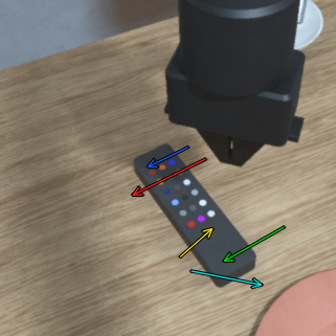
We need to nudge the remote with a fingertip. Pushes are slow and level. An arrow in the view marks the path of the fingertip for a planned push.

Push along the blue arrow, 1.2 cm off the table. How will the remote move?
It slides, and turns counterclockwise by about 20° (seen from above).
